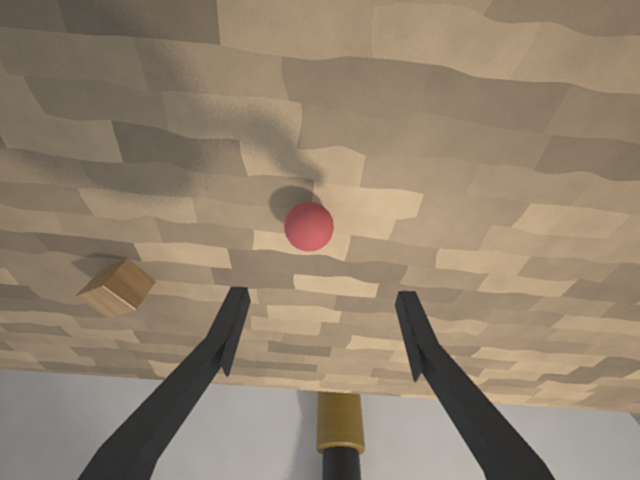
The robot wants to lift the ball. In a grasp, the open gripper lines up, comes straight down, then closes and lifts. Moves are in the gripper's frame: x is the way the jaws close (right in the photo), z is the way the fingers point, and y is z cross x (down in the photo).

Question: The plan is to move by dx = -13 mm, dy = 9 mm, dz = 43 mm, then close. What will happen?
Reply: The fingers miss it, and close on air.

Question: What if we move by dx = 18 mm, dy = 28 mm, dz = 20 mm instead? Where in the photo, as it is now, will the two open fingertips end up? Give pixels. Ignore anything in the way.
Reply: (296, 299) and (411, 302)

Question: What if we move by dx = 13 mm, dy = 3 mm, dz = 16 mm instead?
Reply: (282, 275) and (413, 278)
